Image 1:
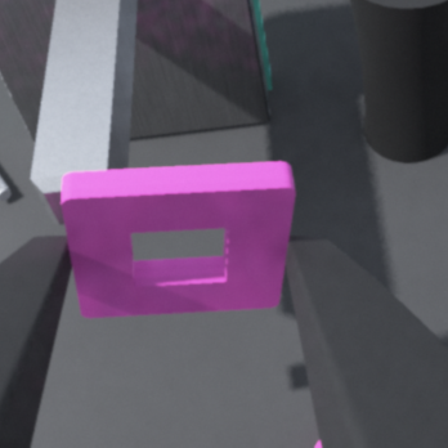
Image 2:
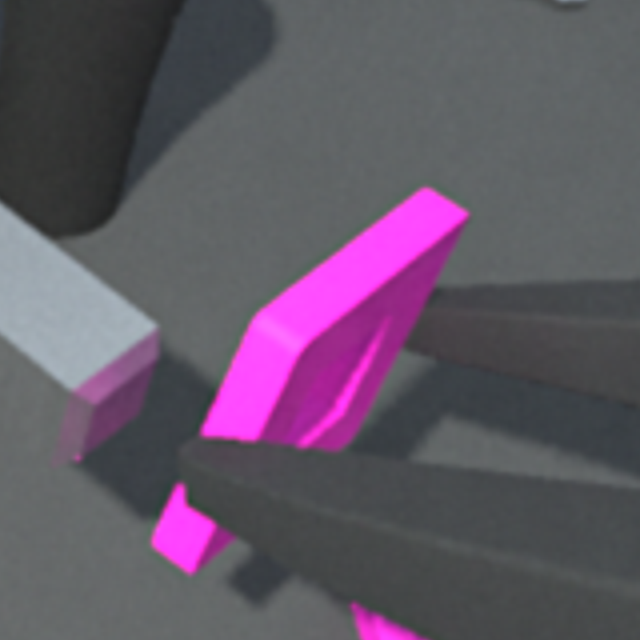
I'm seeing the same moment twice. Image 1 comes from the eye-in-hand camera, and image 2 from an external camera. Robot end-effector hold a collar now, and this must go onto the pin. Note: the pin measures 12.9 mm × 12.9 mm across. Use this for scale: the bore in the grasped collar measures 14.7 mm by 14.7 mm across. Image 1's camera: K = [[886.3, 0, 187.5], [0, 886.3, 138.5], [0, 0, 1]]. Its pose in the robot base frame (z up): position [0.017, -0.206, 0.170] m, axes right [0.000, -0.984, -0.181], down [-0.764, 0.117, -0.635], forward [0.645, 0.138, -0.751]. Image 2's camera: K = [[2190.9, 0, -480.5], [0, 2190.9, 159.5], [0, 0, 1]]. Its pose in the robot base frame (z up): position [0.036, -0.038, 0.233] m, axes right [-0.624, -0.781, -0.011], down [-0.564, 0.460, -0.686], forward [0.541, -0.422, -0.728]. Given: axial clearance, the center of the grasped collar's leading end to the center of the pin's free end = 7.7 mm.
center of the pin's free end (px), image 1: [78, 206]
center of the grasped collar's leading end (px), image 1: [178, 232]
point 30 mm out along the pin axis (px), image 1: [61, 375]
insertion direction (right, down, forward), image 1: [0.00, -0.76, 0.65]
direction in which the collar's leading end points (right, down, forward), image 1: [-0.06, -0.75, 0.66]
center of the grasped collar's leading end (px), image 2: [288, 367]
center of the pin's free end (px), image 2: [117, 408]
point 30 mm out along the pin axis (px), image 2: [366, 610]
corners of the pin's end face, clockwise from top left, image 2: [95, 404], [156, 357], [139, 413], [78, 459]
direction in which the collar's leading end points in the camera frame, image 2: [-0.67, -0.53, 0.52]
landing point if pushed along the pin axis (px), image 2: [228, 321]
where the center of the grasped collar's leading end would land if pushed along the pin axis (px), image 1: [178, 193]
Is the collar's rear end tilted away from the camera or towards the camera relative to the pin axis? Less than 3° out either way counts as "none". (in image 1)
none
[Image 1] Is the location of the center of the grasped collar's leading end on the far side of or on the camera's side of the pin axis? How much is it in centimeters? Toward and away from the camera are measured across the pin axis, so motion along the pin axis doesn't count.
camera's side, 0.5 cm
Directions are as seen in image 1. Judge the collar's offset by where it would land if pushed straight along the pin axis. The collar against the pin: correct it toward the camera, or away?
away
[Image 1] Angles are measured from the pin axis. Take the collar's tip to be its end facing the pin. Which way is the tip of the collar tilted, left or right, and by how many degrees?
Left, 3.5 degrees
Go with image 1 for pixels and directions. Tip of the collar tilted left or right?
Left
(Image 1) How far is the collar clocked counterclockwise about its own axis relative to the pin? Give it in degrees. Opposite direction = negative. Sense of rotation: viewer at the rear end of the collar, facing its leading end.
-10.4
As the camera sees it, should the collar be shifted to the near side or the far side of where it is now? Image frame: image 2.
the near side
